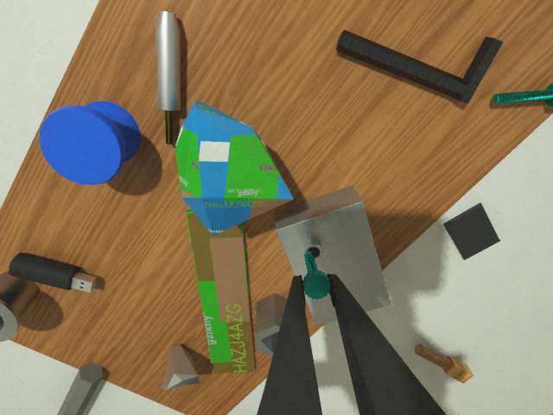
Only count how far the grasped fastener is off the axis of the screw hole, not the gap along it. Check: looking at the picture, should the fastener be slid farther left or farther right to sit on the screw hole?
Farther right
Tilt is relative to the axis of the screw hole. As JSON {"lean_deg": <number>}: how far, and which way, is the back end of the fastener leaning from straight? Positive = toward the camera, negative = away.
{"lean_deg": 10}
